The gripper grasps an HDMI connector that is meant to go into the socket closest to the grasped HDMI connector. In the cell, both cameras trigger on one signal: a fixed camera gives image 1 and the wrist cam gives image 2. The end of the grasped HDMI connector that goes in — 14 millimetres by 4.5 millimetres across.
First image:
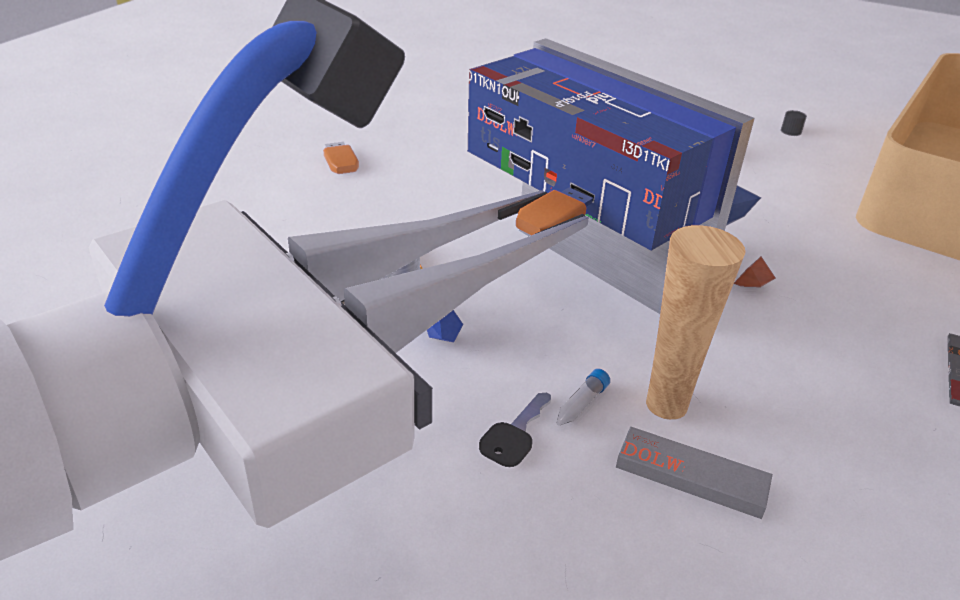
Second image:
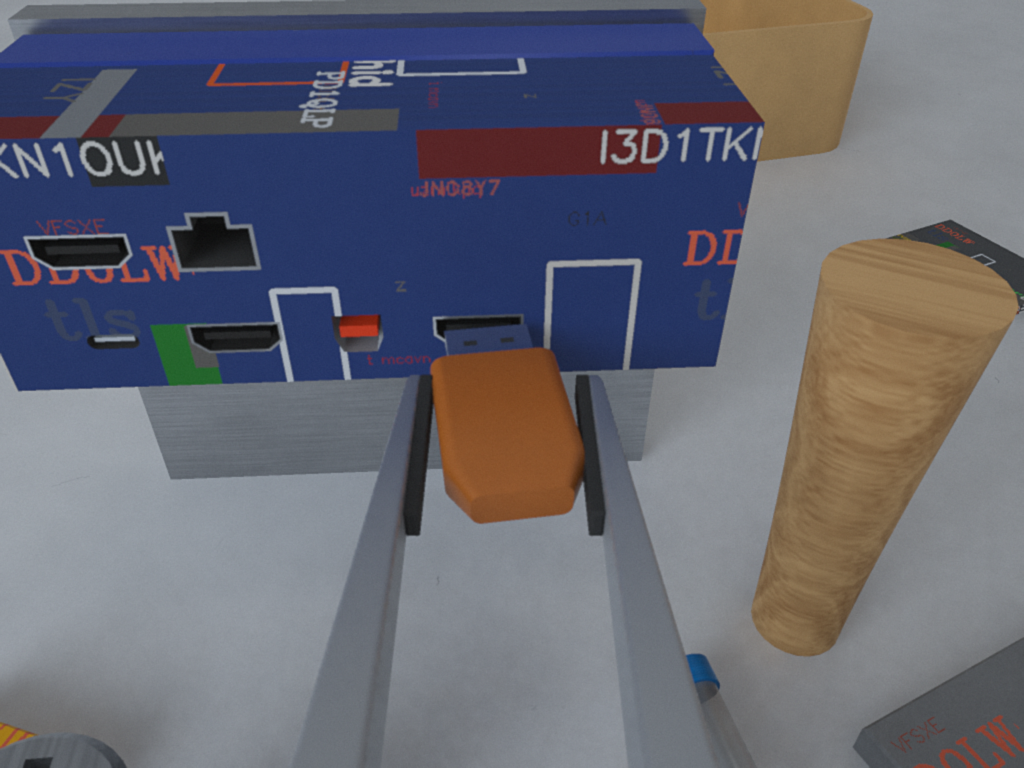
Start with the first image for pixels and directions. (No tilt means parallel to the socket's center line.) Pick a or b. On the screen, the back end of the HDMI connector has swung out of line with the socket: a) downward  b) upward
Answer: a
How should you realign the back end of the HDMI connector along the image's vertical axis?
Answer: Tilt it up
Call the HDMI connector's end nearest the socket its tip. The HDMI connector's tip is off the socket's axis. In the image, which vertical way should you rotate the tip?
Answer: Down
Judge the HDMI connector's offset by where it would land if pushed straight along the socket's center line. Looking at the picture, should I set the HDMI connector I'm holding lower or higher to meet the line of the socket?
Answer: higher
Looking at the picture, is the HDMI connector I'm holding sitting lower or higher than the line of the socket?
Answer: lower
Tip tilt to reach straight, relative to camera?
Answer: 3.4° toward the camera.
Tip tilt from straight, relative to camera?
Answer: 3.4° away from the camera.
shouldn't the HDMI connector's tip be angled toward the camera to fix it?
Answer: yes
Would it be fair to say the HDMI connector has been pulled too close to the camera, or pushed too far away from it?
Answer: pulled
